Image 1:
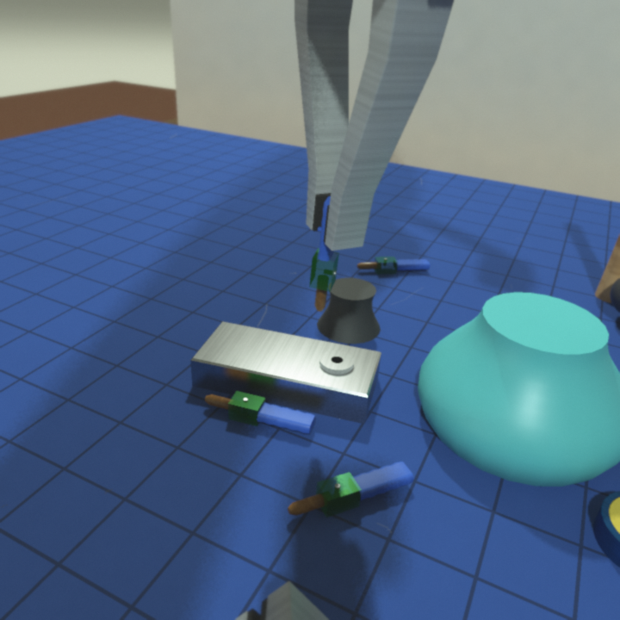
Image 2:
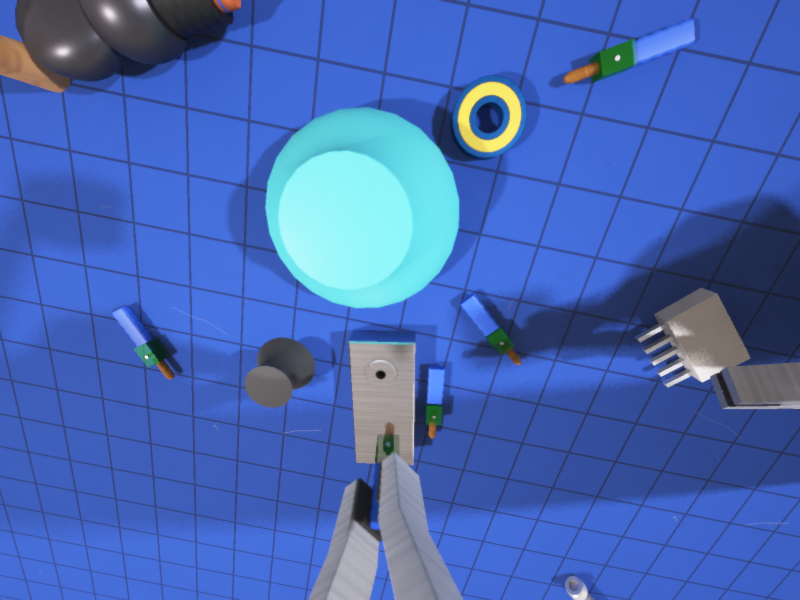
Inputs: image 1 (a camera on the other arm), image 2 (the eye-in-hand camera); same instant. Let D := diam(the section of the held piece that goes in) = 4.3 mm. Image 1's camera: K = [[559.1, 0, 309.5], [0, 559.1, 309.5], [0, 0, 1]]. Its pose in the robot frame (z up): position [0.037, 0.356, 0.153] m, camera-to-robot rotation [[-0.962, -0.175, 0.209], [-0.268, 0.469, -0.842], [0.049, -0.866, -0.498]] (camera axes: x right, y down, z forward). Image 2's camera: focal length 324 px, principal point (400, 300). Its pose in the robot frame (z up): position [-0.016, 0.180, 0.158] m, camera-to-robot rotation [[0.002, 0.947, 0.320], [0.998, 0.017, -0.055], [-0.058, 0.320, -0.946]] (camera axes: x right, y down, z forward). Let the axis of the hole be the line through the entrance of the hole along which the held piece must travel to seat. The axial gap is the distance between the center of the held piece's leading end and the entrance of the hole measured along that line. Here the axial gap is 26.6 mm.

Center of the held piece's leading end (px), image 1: (319, 309)
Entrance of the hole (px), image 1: (337, 359)
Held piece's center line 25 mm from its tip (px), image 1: (326, 254)
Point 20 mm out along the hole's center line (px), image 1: (340, 319)
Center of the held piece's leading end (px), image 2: (389, 423)
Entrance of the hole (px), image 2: (380, 374)
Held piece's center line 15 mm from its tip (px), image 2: (388, 448)
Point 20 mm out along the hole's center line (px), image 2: (375, 399)
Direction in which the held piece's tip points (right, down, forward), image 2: [0.00, -0.27, 0.96]
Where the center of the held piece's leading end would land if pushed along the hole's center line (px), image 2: (394, 388)
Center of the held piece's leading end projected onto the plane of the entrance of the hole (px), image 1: (315, 365)
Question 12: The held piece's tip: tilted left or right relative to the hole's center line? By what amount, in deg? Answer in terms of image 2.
Left, 3°
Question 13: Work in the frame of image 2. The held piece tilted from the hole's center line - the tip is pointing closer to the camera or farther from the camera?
Farther
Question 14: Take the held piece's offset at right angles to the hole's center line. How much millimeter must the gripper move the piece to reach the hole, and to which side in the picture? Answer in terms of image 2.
8 mm to the left
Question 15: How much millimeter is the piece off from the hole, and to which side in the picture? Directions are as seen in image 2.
8 mm to the right
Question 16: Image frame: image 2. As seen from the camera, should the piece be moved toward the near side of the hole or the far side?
near
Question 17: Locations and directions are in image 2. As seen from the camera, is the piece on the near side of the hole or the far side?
far
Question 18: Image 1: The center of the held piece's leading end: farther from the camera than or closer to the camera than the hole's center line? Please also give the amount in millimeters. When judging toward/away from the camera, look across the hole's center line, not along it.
Closer, 5 mm
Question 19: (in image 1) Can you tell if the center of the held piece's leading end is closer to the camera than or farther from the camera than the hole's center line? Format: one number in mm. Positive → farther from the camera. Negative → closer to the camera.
-5
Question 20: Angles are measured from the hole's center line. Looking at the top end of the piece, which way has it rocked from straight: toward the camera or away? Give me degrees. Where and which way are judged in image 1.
Toward the camera, 4°
